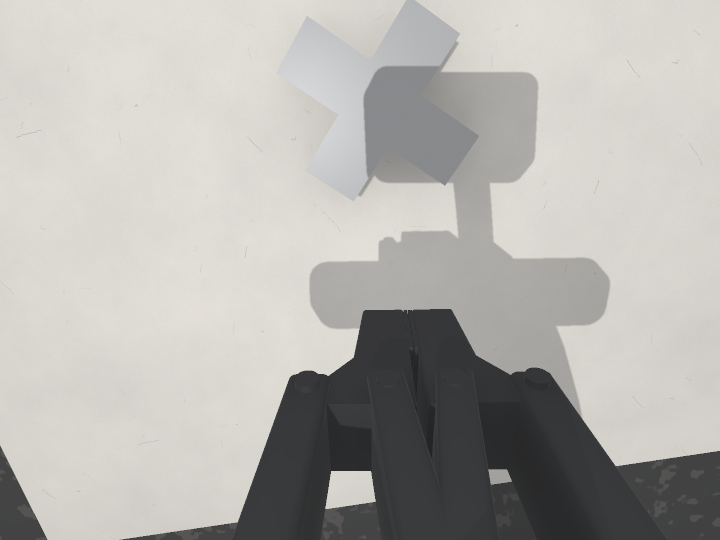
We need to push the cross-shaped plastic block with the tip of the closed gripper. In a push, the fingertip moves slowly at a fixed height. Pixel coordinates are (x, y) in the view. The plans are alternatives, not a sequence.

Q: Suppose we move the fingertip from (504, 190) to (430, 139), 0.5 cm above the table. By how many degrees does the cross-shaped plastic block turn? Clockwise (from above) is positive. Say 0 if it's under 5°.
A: 0

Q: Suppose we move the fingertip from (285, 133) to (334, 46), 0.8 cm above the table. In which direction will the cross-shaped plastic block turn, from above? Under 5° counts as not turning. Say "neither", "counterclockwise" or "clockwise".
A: clockwise

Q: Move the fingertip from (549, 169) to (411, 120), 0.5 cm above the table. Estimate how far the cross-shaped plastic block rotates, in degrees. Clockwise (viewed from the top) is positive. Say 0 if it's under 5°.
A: 0

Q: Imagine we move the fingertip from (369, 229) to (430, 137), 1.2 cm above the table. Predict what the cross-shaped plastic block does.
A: It slides, and turns counterclockwise by about 25° (seen from above).
